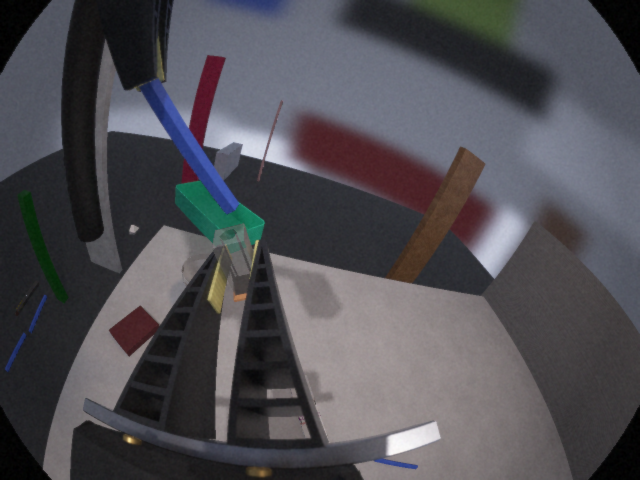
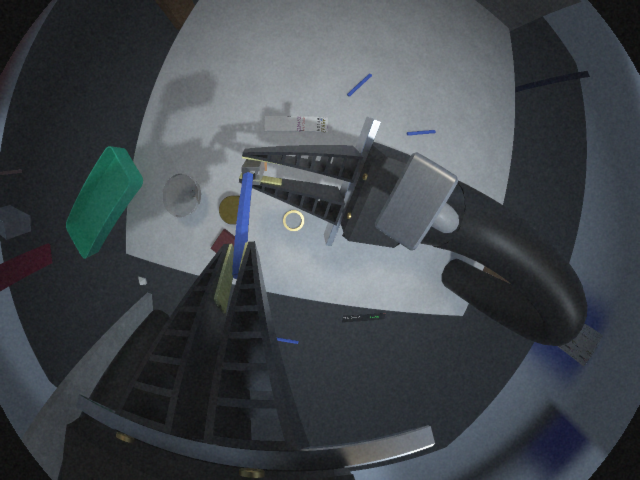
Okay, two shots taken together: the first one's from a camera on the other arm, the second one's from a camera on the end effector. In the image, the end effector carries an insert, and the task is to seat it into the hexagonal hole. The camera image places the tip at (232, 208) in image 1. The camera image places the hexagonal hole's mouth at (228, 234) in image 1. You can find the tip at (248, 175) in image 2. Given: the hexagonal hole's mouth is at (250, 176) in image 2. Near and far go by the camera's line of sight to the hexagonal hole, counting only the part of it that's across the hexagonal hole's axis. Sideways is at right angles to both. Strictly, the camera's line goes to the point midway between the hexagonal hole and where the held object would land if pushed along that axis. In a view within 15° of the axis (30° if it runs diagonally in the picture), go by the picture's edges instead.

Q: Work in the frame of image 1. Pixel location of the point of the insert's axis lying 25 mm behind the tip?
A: (193, 154)

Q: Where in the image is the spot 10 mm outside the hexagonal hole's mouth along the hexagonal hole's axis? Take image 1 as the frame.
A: (220, 213)

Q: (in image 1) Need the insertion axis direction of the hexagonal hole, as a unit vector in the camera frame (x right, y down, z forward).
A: [0.07, 0.78, 0.62]

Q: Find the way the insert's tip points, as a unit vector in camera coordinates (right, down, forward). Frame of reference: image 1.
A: [0.33, 0.64, 0.70]

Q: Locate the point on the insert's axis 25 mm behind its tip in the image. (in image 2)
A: (244, 205)

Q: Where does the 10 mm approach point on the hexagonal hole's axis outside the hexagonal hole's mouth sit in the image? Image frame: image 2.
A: (247, 182)

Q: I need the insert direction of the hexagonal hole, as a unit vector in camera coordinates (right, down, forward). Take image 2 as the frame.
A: [-0.09, -0.63, 0.77]

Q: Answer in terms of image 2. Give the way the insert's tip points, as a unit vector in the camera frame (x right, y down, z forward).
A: [-0.13, -0.83, 0.54]

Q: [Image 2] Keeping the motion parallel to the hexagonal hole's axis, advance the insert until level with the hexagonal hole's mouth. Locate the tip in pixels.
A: (251, 169)

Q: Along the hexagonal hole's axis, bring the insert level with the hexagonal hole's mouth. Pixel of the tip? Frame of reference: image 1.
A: (240, 232)

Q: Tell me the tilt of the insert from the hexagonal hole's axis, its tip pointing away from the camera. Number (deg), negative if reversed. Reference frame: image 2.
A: -14

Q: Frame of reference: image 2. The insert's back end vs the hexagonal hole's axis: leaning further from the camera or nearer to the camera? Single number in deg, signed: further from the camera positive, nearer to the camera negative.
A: 14

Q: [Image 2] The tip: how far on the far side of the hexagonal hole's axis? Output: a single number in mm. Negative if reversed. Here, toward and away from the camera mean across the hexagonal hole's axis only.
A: -5

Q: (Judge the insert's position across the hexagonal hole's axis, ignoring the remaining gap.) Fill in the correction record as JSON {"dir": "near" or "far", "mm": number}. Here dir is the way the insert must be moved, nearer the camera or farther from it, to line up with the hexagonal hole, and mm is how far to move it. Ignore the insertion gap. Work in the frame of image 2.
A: {"dir": "far", "mm": 5}

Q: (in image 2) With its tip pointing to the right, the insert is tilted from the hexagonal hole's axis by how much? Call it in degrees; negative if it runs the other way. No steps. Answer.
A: -11

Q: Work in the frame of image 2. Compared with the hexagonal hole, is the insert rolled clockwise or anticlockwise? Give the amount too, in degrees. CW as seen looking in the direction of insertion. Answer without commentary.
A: 4° clockwise
